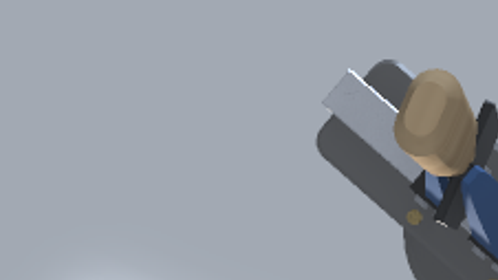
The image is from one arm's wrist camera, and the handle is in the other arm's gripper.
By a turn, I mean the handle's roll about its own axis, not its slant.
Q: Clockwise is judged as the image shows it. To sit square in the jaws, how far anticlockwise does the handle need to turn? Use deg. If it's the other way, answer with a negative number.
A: -17

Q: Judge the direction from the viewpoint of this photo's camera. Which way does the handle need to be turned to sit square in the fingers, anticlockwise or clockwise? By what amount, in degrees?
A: 17 deg clockwise

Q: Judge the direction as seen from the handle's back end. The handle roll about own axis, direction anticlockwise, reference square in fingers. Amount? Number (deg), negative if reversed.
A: -17

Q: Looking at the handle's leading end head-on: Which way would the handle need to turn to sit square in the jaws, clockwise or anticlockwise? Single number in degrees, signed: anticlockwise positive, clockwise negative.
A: -17
